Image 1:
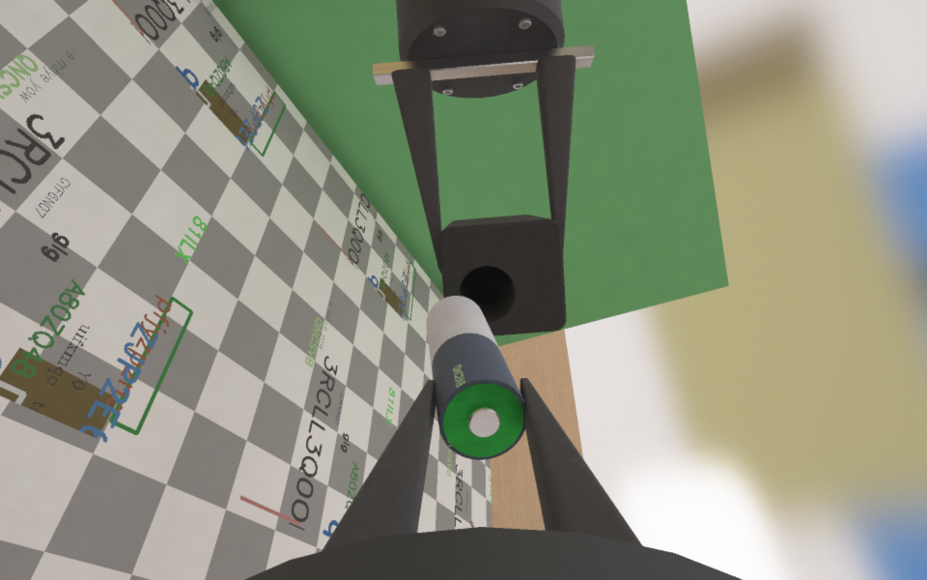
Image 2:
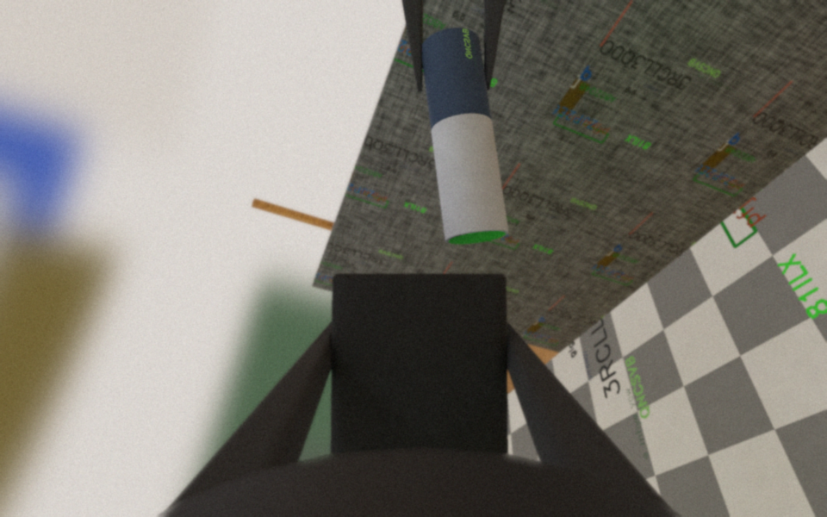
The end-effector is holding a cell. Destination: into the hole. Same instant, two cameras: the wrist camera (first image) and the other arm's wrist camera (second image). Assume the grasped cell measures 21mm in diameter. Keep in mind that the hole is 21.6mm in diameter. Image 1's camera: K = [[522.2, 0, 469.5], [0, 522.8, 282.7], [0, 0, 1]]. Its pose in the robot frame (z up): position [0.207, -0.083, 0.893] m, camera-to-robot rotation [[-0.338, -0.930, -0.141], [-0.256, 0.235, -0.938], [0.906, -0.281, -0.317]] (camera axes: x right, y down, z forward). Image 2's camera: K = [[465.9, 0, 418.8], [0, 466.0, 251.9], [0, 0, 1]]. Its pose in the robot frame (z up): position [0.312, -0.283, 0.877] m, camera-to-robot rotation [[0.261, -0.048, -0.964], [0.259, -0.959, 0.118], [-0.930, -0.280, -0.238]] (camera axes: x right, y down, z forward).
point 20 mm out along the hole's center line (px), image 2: [439, 210]

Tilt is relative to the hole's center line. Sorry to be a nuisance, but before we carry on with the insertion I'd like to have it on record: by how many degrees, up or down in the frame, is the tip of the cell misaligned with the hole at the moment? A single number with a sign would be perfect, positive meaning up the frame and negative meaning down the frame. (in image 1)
+6°

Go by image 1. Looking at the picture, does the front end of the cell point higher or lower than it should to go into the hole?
higher

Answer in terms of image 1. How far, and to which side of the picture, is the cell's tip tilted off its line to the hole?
7° to the left

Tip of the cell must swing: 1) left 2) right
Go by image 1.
2
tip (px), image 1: [455, 323]
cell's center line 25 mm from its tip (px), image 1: [462, 349]
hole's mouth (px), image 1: [487, 294]
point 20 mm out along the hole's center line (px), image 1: [489, 304]
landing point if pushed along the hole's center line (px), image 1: [456, 316]

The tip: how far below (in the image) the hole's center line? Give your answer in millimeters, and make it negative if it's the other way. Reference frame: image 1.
8.7

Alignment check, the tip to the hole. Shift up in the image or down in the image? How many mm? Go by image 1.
8.7 mm up
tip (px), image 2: [476, 238]
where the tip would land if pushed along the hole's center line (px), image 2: [477, 273]
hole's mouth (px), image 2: [440, 273]

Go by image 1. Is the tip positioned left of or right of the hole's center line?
left
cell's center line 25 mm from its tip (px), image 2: [466, 166]

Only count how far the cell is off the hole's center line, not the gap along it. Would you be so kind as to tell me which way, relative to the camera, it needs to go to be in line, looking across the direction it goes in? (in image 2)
Toward the camera

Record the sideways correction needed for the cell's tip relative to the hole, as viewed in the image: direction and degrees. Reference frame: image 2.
Left, 7°
